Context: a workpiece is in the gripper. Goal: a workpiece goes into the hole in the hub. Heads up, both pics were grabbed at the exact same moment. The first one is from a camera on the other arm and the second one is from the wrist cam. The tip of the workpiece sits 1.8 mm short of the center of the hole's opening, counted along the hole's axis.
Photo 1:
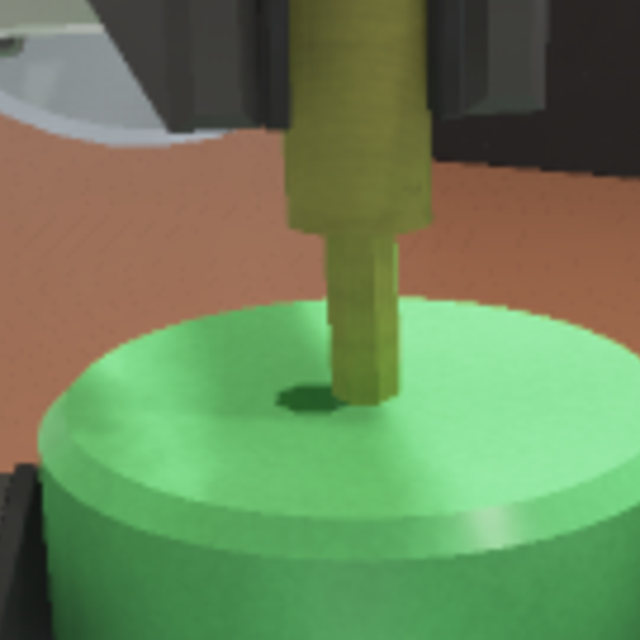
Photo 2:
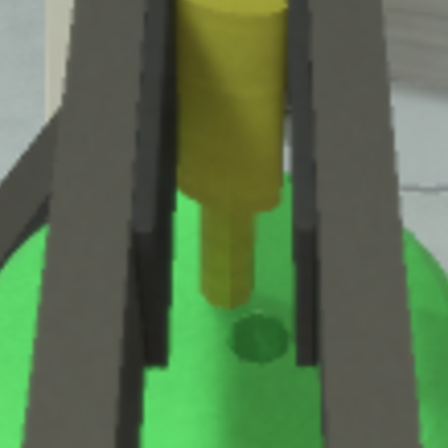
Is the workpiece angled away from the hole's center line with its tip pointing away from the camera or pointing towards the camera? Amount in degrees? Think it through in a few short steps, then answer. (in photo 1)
If it were straight, the workpiece would be seen about 69° from end-on
It's seen about 63° from end-on
Its rear end leans 69 - 63 = 6° towards the camera, so its tip points away from the camera
=> 6° away
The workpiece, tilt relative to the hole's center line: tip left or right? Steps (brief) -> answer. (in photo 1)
Tip at (367, 390)
20 mm back along its center line: (355, 118)
If it were straight, that would be at (363, 109)
The difference has a component of 8.7 px left
At about 15.02 px/mm, that's 8.7 / 15.02 = 0.6 mm
Its rear end leans asin(0.6 / 20) = 2° that way, so its tip points right
=> Right
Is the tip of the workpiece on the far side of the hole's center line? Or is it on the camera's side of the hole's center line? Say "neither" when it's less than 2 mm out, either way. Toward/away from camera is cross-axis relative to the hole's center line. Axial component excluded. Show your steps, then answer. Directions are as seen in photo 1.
Photo 1: tip at (367, 390), hole at (314, 397)
Photo 2: tip at (226, 290), hole at (258, 337)
Let g be the gap along the axis, d the offset away from photo 1's camera, and s the offset to the right in photo 1
s ≈ 3.8 mm
In photo 1 it looks 0.4 mm out along the axis: 0.93 g + 0.36 d = 0.4
In photo 2 it looks 4.4 mm out along the axis: 0.61 g - 0.77 d + 0.19 s = 4.4
Solving: g = 1.7 mm, d = -3.4 mm
=> Camera's side
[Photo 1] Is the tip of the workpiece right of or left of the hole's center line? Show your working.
Tip at (367, 390), hole at (314, 397)
Gap along the axis ≈ 1.8 mm
Pushed straight in, it lands at (367, 413)
Its miss has a component of 52.4 px right
Scale that way ≈ 13.92 px/mm
Offset = 52.4 / 13.92 = 3.8 mm
=> Right
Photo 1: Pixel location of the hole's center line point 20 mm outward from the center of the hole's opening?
(308, 124)
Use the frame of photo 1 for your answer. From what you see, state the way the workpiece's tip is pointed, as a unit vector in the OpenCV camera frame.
[0.02, 0.88, 0.47]
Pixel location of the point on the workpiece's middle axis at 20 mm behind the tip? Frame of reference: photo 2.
(229, 129)
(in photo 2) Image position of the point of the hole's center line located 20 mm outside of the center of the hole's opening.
(252, 191)
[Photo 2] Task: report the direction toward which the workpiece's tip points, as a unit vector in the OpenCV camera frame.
[-0.01, 0.83, 0.56]
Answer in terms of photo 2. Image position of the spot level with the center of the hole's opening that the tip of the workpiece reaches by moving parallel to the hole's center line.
(227, 303)
